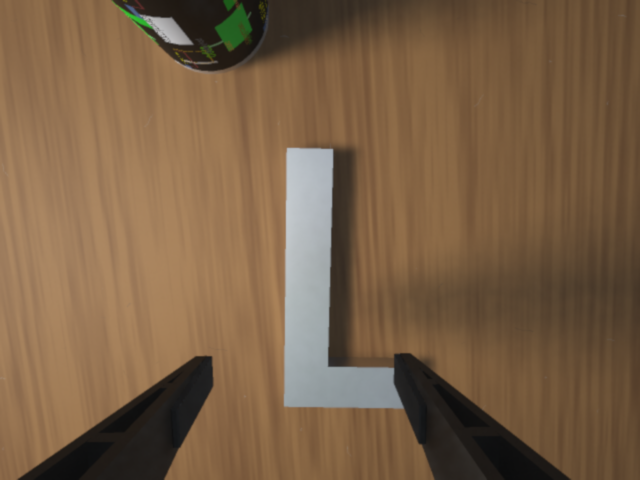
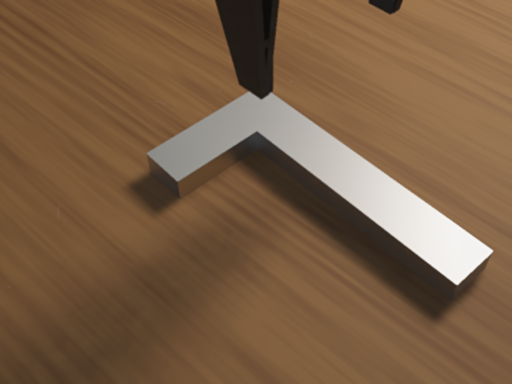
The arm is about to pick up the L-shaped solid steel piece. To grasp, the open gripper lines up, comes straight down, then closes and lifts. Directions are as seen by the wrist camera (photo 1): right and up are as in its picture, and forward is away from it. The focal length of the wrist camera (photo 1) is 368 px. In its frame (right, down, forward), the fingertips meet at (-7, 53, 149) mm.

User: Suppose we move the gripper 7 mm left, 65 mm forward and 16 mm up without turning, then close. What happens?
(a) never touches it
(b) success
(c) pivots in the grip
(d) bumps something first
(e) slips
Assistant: b

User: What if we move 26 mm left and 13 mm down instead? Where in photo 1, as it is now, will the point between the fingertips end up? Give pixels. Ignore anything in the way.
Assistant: (239, 402)

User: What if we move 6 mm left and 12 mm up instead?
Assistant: (288, 340)

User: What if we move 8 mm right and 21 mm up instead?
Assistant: (324, 318)

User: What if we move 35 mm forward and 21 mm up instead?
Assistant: (306, 303)
